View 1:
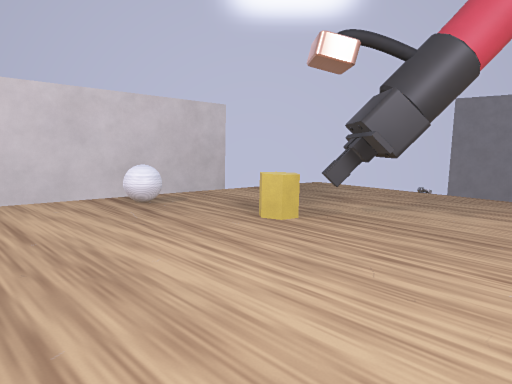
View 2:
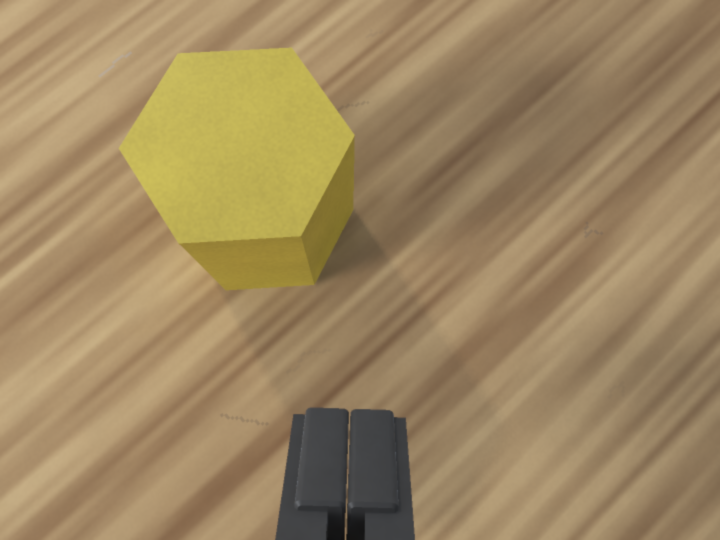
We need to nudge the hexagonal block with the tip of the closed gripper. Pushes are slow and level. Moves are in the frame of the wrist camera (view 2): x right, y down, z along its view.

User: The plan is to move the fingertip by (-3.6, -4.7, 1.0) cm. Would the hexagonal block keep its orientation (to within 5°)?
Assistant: No.

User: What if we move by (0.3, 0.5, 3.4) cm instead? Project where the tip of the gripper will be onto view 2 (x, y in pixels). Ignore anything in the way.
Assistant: (364, 431)

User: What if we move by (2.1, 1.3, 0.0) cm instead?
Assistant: (471, 531)
